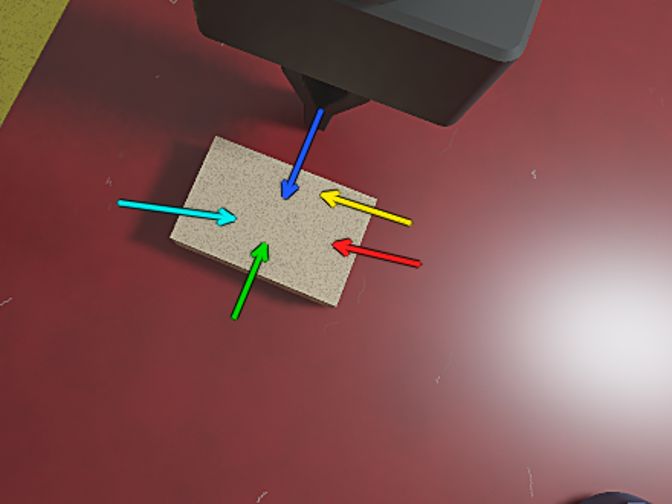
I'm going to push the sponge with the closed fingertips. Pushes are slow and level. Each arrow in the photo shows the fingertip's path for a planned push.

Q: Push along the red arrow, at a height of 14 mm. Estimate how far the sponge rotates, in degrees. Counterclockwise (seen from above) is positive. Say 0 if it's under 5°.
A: 0
